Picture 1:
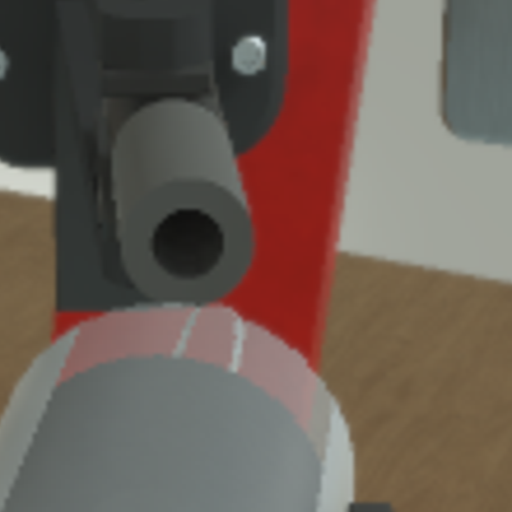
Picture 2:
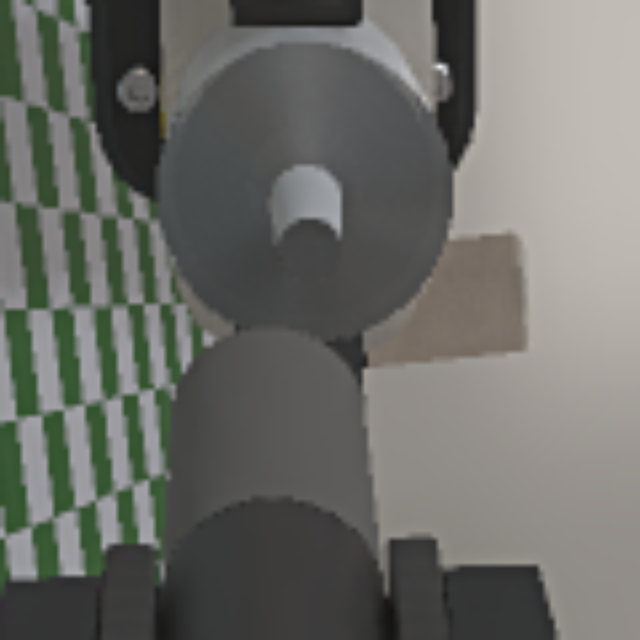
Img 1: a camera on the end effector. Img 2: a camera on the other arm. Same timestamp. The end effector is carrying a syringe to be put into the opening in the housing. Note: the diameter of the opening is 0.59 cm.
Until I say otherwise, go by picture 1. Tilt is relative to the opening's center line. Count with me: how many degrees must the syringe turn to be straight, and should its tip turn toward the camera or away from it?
2 degrees, toward the camera.

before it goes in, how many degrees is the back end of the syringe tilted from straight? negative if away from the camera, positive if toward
+2°

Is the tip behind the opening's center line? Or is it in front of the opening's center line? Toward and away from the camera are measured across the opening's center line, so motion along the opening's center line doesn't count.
In front

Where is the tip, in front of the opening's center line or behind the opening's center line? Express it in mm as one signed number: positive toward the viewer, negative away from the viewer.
3

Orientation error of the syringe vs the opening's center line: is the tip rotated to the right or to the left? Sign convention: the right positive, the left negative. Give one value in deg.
10

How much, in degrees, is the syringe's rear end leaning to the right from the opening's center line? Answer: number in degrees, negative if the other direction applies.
-10

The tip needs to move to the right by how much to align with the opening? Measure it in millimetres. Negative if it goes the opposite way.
-1

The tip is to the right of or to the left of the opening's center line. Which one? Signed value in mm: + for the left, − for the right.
-1
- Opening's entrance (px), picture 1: (187, 244)
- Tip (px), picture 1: (214, 332)
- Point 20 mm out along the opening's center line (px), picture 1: (205, 335)
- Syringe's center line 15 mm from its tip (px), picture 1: (190, 416)
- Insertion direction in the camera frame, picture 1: [-0.03, -0.52, 0.85]
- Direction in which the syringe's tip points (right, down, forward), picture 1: [0.15, -0.52, 0.84]
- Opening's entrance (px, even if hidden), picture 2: (267, 419)
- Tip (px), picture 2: (310, 250)
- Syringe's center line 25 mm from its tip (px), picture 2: (305, 194)
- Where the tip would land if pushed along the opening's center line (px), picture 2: (322, 416)
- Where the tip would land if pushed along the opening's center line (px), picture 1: (189, 207)

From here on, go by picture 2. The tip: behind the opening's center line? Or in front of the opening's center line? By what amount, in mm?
0 mm
